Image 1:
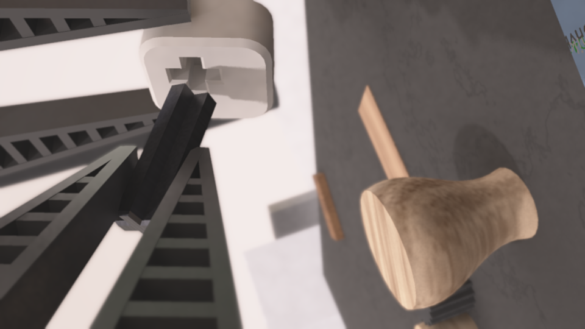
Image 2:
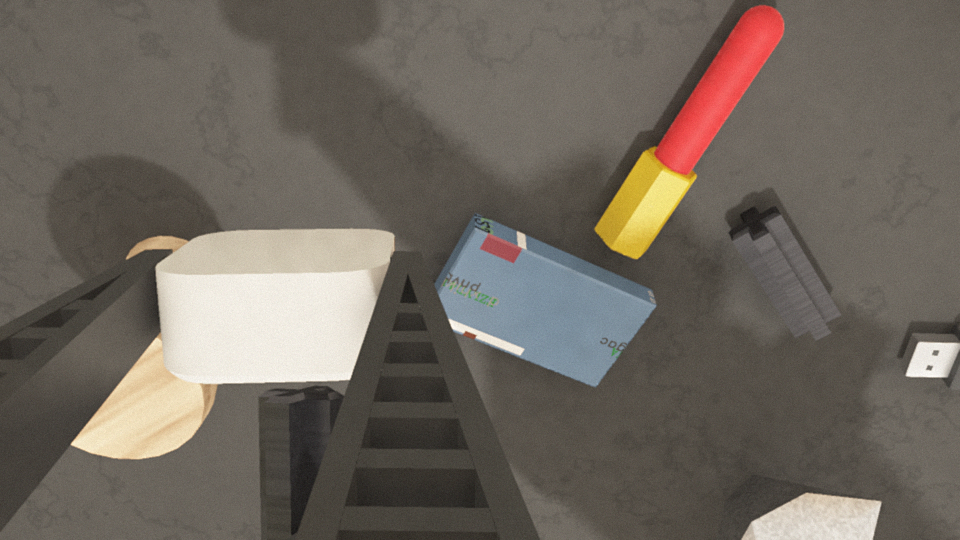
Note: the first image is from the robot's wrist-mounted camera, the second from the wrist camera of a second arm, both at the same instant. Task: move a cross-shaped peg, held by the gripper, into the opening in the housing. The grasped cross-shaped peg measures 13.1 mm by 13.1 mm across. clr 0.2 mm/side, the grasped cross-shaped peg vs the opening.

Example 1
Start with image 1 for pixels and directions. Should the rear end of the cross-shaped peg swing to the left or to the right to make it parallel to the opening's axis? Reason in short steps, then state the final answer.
Tip at (193, 98)
30 mm back along its center line: (153, 194)
If it were straight, that would be at (179, 197)
The difference has a component of 26.3 px to the left
At about 4.34 px/mm, that's 26.3 / 4.34 = 6.1 mm
Its rear end leans asin(6.1 / 30) = 12° that way, so its tip points to the right
Answer: Right
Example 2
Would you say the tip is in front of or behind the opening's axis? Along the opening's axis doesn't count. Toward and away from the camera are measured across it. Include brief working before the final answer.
Image 1: tip at (193, 98), opening at (195, 76)
Image 2: tip at (301, 390), opening at (311, 353)
Let g be the gap along the axis, d the offset away from image 1's camera, and s the offset to the right in image 1
s ≈ 0.4 mm
In image 1 it looks 5.7 mm out along the axis: 0.76 g + 0.65 d = 5.7
In image 2 it looks -1.8 mm across the axis (right is positive): -1.0 d - 0.09 s = -1.8
Solving: g = 6.0 mm, d = 1.8 mm
Answer: Behind
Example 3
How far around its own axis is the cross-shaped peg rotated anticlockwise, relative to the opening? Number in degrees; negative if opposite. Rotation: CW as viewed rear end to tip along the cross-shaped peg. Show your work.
Across its tip, its midline runs from (181, 83) to (204, 111)
Matched to the opening, that would run from (190, 84) to (196, 111)
So it's rolled about 26° anticlockwise
Answer: 26
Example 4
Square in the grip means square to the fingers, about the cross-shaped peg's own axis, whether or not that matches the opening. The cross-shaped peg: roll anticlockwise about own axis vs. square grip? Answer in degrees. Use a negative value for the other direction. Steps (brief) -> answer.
Across its tip, its midline runs from (181, 83) to (204, 111)
Square in the fingers, that would run from (190, 84) to (196, 111)
So it's rolled about 26° anticlockwise
Answer: 26
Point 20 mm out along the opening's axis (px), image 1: (186, 137)
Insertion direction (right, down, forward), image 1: [0.01, -0.85, 0.53]
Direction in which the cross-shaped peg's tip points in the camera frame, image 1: [0.22, -0.83, 0.52]
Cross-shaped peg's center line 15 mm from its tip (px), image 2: (303, 486)
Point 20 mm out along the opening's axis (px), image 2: (316, 473)
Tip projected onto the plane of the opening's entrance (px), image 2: (299, 354)
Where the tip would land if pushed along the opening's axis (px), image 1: (195, 80)
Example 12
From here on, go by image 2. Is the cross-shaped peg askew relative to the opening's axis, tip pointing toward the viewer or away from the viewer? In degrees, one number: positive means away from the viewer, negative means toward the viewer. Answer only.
12
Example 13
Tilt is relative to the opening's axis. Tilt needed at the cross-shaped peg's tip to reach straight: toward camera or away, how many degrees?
Toward, 12°
